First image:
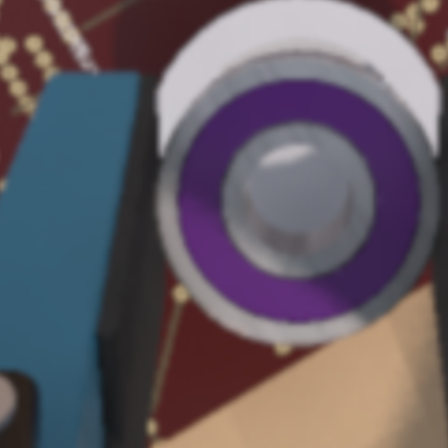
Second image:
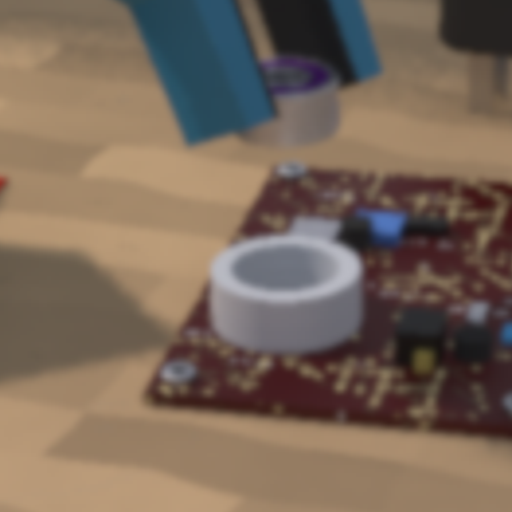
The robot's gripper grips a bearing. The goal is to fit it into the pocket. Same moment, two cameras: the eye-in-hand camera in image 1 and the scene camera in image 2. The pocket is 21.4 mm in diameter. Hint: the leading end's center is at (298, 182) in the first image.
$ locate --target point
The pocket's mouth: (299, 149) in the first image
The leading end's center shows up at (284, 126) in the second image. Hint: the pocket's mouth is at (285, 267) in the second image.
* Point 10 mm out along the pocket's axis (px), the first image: (299, 161)
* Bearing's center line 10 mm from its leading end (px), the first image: (298, 200)
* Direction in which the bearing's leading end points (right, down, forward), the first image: [0.00, 0.03, 1.00]
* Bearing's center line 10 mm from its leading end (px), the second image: (283, 76)
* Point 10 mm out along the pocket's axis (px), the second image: (284, 220)
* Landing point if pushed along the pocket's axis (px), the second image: (287, 268)
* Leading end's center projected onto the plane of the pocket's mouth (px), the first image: (299, 143)
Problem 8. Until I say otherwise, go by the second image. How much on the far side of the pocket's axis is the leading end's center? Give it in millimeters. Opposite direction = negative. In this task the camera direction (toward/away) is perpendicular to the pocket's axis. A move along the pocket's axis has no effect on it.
-0.4
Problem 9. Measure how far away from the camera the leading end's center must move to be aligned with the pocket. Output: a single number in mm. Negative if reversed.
0.4
